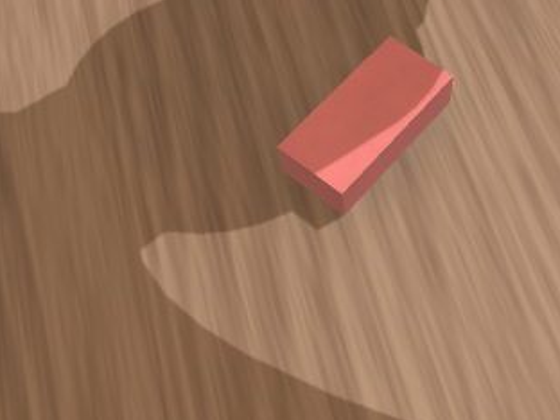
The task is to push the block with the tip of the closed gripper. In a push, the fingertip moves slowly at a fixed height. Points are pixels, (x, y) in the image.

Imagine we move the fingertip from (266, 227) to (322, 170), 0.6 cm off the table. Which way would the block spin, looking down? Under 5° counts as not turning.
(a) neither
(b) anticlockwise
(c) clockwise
a
